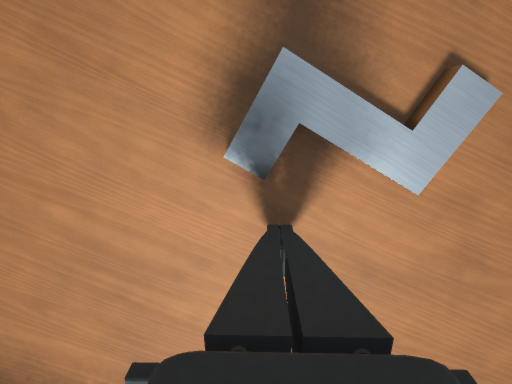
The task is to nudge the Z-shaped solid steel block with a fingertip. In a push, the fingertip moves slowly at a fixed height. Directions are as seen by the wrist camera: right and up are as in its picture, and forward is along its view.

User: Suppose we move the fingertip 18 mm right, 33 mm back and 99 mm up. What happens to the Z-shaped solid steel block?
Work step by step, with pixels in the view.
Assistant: The push goes from [279, 236] to [317, 61].
In the view, it goes mostly up.
The center of mass is at [351, 125].
The push's line passes left of the center of mass.
Pushing up, left of the center of mass, turns it clockwise.
Answer: It slides, and turns clockwise by about 35° (seen from above).

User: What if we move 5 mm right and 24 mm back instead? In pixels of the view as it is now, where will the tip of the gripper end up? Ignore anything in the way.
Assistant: [292, 243]
